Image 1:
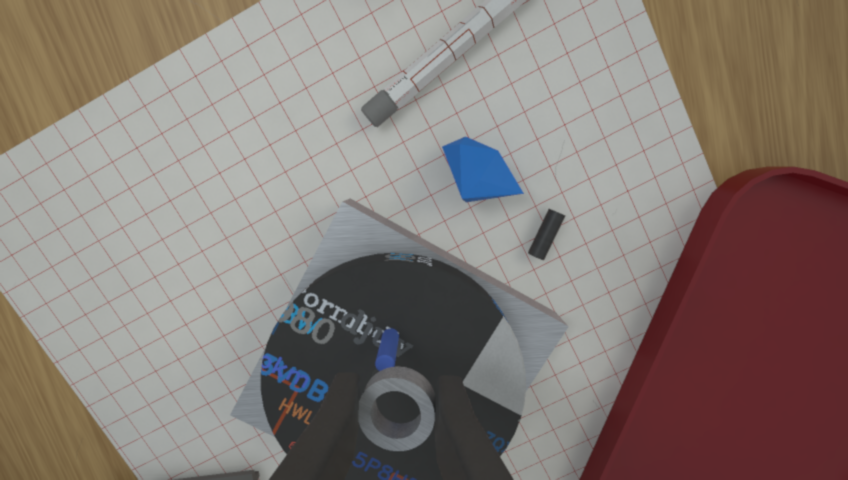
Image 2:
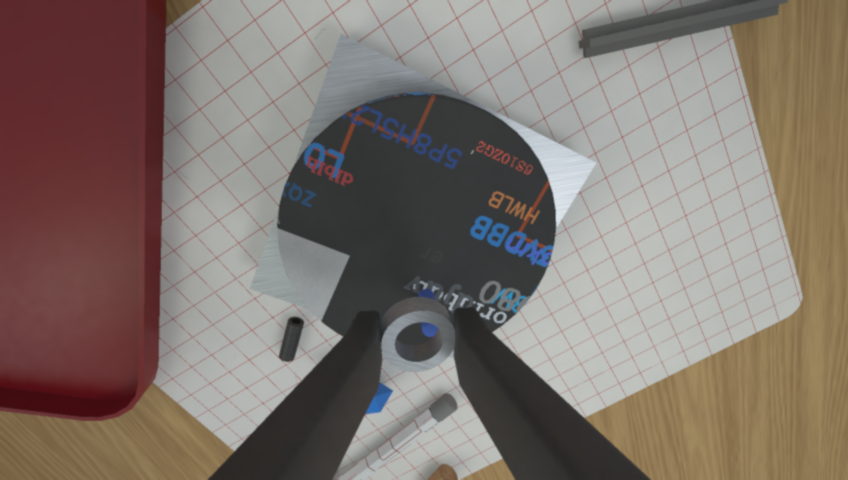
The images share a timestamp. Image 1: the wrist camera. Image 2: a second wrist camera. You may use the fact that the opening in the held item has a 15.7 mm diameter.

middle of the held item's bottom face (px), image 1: (399, 401)
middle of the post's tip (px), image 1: (384, 364)
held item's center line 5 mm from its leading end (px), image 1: (397, 409)
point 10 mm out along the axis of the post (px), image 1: (381, 379)
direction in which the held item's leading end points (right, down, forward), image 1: [0.09, -0.13, 0.99]
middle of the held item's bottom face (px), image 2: (415, 326)
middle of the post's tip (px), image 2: (431, 329)
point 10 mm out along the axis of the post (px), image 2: (433, 347)
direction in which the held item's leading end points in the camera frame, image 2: [-0.16, -0.41, 0.90]
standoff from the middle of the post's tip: 8.9 mm
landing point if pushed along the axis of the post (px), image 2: (414, 312)
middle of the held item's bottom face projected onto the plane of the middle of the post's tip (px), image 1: (401, 386)
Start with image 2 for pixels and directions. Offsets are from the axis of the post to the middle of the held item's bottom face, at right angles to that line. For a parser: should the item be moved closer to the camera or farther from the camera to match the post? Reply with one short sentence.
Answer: It should be moved farther from the camera.
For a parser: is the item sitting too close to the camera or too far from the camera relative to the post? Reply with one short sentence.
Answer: It is too close to the camera.
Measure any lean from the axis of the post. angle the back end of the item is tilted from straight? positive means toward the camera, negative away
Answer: -3°
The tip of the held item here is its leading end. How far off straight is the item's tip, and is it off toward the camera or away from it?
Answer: 3°, toward the camera
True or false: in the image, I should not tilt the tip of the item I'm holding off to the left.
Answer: True
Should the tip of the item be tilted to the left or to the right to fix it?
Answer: The tip should be tilted to the right.
